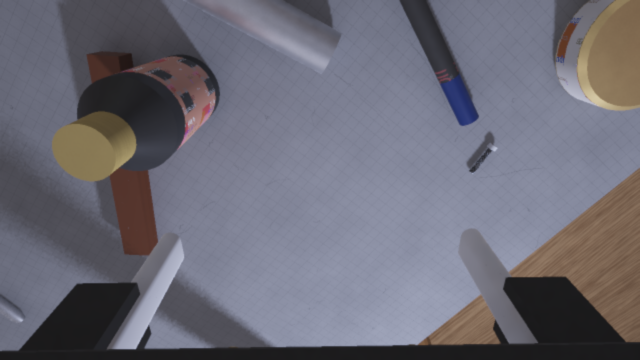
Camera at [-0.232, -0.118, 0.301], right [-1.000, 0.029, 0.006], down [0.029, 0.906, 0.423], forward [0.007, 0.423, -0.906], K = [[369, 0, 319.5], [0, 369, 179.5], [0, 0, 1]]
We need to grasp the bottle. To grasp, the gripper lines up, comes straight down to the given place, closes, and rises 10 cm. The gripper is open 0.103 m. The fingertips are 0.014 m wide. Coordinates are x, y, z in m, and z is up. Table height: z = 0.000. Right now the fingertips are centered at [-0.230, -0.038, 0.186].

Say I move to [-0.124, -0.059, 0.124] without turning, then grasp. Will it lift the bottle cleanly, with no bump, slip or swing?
Yes.
